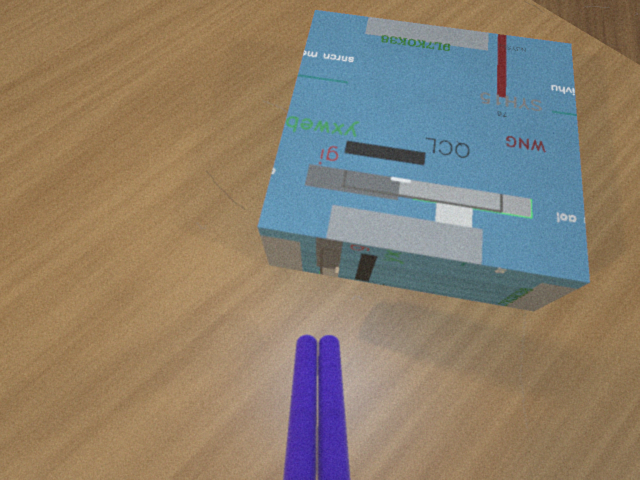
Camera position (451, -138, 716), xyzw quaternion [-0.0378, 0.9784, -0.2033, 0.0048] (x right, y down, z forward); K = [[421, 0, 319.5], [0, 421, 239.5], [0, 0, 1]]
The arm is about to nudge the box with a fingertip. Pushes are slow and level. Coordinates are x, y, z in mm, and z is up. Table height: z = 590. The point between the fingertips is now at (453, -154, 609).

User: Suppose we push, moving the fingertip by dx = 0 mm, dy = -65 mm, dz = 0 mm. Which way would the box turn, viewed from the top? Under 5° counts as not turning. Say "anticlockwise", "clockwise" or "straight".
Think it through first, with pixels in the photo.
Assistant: The push goes from (317, 350) to (334, 136).
In the photo, it goes mostly up.
The center of mass is at (420, 154). Projected to the push's height, it's at (423, 145).
The push's line passes left of the center of mass.
Pushing up, left of the center of mass, turns it clockwise.
Answer: clockwise

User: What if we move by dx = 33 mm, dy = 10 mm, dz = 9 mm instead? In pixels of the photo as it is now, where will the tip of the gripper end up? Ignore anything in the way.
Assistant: (166, 379)

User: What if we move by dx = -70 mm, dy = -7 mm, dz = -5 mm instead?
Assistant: (586, 348)
